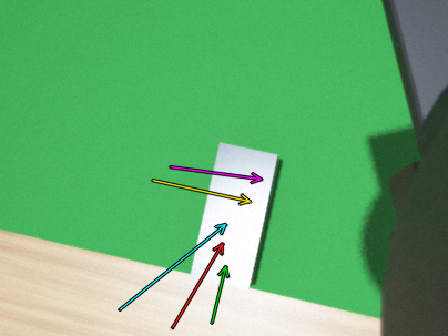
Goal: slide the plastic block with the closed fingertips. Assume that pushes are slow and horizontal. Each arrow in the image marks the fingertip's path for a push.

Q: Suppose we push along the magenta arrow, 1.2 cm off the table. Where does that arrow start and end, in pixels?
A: From [170, 167] to [260, 179]

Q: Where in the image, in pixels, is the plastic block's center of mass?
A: [236, 216]

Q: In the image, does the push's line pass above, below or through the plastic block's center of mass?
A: Above it

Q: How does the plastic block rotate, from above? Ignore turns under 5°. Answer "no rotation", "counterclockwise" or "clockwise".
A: clockwise
